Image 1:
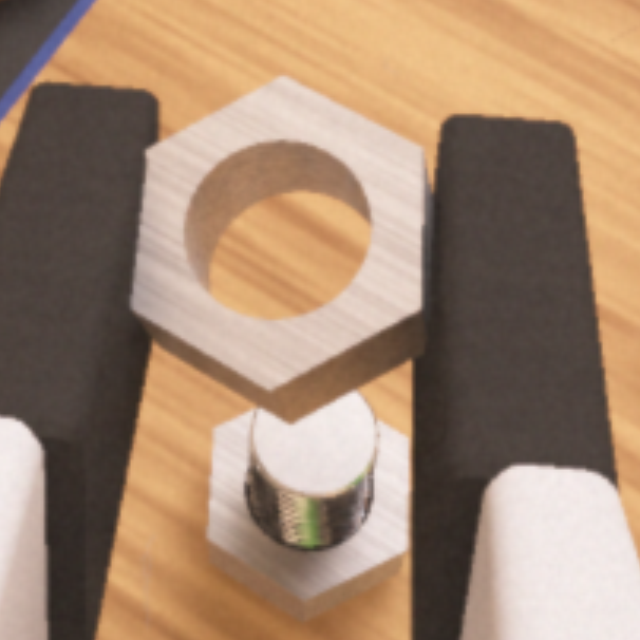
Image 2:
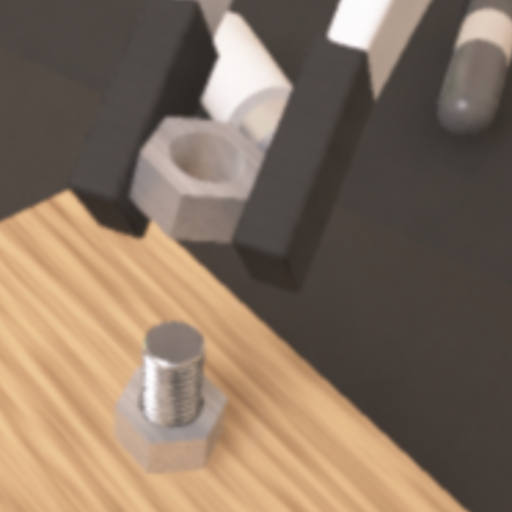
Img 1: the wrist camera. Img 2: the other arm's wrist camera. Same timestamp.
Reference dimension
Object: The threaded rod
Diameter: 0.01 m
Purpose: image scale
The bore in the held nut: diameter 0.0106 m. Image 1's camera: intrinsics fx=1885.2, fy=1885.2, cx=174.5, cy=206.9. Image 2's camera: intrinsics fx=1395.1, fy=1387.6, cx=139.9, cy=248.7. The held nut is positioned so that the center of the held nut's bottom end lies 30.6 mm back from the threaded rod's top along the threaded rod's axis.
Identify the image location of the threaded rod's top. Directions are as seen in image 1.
[314, 433]
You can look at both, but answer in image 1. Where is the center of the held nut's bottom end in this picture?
[296, 275]
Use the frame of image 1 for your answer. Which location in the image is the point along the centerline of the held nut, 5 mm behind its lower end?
[285, 248]
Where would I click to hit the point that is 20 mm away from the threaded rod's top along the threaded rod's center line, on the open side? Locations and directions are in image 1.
[323, 340]
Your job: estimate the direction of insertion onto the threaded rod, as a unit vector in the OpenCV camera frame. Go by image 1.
[0.04, 0.41, 0.91]
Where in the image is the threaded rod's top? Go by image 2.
[174, 342]
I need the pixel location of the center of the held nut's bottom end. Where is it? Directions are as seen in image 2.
[193, 202]
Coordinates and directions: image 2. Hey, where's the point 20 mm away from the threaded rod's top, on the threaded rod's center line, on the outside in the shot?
[178, 251]
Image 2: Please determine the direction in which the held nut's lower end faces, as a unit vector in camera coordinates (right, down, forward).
[-0.18, 0.71, 0.68]
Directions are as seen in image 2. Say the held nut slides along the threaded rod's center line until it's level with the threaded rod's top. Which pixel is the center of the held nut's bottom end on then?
[185, 346]
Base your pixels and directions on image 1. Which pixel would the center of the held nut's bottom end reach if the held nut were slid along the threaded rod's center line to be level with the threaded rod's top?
[288, 429]
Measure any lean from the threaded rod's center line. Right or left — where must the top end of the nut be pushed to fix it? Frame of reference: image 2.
It must be pushed to the left.
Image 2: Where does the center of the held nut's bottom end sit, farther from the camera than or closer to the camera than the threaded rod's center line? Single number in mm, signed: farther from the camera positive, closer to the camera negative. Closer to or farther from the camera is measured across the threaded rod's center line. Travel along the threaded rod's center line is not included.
-1
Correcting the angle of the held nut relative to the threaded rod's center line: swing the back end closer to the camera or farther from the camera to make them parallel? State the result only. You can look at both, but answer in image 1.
farther
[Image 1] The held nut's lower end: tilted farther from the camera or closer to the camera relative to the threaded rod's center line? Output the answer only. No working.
farther
